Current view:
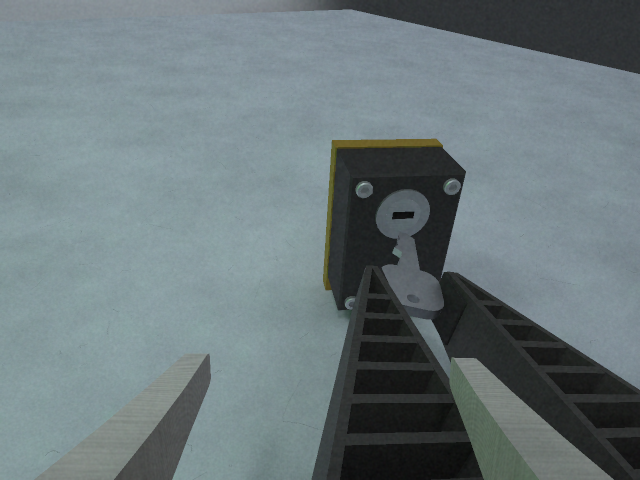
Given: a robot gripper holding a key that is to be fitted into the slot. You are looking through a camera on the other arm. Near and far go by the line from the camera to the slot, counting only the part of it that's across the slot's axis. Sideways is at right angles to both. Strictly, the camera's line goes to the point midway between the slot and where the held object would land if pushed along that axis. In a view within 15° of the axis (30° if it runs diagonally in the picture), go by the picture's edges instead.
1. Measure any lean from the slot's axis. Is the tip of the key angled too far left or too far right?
Too far right
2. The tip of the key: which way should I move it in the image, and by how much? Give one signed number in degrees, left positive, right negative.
11°
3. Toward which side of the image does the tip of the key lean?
Right
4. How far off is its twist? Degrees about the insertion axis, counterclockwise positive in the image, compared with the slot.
-9
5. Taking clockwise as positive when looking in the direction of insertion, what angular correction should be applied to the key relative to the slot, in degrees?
-9°
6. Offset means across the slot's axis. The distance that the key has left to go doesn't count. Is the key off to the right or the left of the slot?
It's off to the left.
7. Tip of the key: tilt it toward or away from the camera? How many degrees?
Toward, 8°
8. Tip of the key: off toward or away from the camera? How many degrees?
Away, 8°
